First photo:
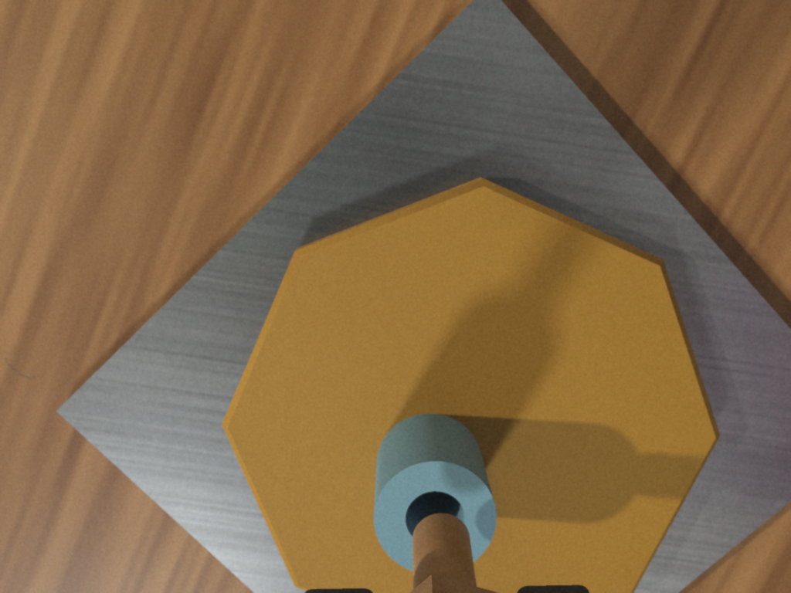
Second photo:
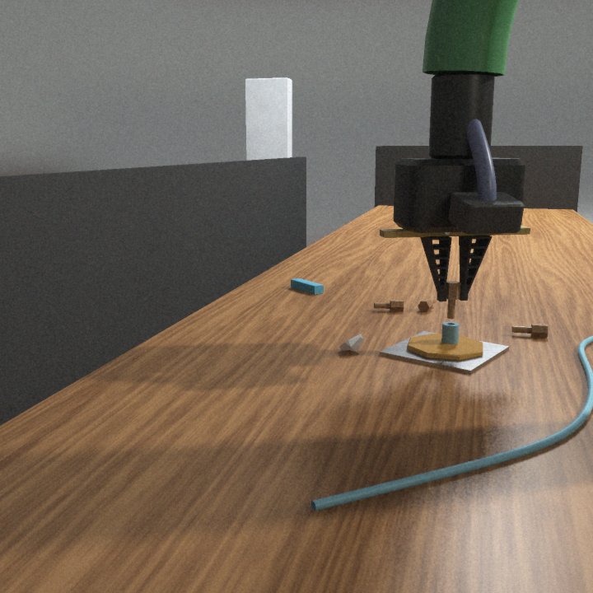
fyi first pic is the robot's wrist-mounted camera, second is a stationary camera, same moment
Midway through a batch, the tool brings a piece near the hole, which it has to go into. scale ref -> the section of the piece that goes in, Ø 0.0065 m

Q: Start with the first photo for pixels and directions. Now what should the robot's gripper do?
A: It's lined up and straight, so push it straight in.
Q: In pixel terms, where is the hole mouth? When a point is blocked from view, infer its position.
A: [435, 518]
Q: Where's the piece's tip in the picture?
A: [440, 536]
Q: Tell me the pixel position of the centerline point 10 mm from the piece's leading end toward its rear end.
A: [444, 587]
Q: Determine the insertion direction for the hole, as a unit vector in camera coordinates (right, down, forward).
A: [0.00, -0.20, 0.98]
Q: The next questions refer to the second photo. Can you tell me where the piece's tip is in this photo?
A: [450, 318]
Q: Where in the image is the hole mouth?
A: [450, 323]
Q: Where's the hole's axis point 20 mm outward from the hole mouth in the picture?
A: [451, 301]
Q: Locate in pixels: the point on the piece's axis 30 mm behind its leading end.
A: [452, 284]
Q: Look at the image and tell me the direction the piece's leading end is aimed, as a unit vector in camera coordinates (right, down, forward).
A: [-0.01, 0.98, 0.17]
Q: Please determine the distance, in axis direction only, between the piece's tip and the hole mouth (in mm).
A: 5 mm
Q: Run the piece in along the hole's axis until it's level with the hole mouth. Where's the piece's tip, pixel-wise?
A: [450, 324]
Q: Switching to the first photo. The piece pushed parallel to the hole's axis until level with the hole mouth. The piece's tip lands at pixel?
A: [438, 515]
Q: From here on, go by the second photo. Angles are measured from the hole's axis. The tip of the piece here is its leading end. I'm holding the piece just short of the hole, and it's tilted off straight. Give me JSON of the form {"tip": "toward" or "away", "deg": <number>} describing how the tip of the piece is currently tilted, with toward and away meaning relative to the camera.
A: {"tip": "toward", "deg": 2}
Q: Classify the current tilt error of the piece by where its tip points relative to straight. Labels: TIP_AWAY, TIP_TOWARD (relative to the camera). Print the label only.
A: TIP_TOWARD
